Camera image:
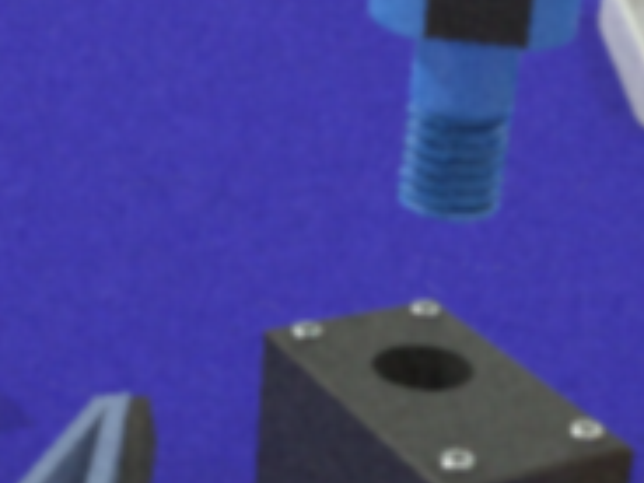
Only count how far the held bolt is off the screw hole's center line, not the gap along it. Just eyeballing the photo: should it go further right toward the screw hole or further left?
It should go further left.
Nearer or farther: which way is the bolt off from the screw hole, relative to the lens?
Nearer
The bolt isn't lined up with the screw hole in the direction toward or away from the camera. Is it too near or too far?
Too near
